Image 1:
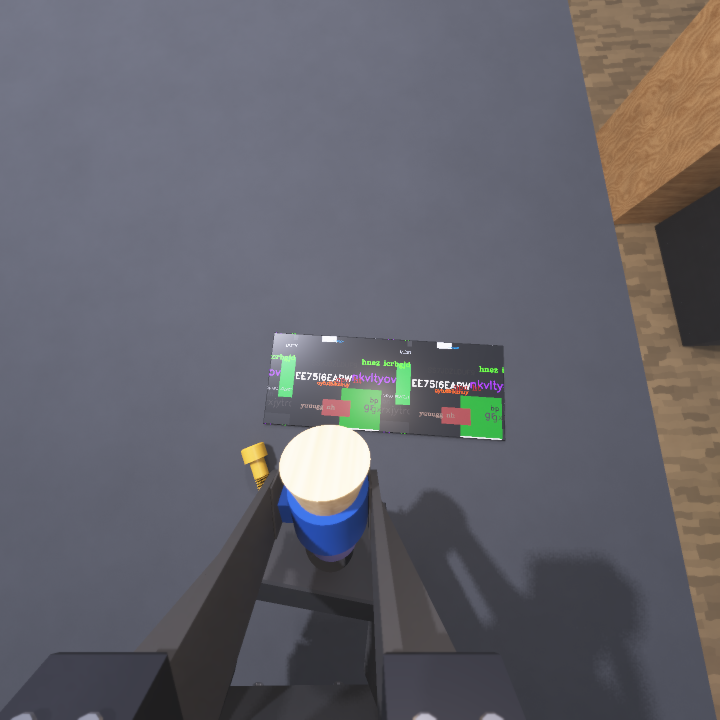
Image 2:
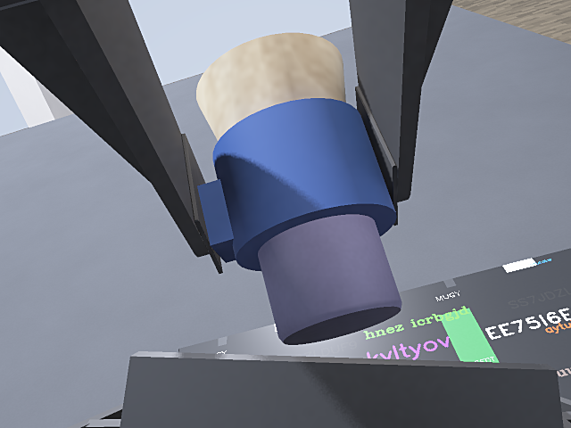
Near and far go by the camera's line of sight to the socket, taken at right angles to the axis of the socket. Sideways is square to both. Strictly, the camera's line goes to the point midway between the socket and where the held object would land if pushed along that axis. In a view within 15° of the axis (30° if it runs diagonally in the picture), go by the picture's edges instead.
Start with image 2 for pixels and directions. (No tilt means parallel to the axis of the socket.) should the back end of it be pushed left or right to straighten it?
right
